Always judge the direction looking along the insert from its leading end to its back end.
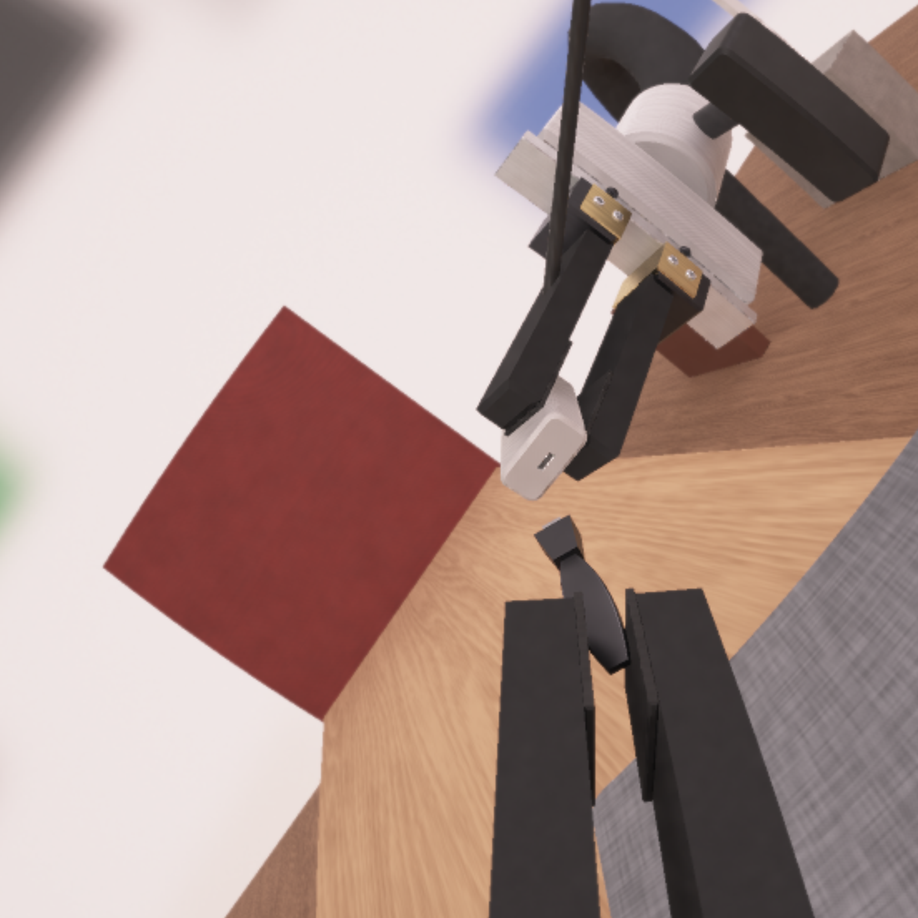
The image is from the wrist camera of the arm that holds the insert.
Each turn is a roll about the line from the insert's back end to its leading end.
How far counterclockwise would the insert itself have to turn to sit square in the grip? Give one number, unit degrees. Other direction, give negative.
25
